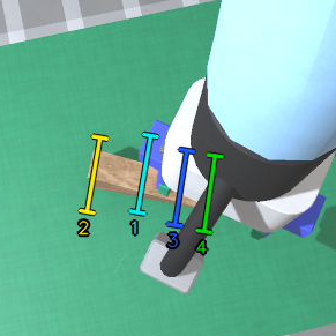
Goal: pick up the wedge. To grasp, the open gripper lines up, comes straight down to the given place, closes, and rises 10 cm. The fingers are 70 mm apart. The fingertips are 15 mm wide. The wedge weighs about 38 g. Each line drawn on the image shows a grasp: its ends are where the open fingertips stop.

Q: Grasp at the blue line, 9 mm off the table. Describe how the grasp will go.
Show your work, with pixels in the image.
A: Open fingertips: (174, 225) and (186, 150)
Way in: clear.
The fingers overlap it by 8 mm from their tips.
Width at the pads: 25 mm
Once gripped, the pads press on it head-on.
Weight: about 38 g
Center of mass: (136, 179), 40 mm horizontally from the middle of where it's gripped
The pads can hold that.
Answer: It's held firmly, and lifts cleanly.
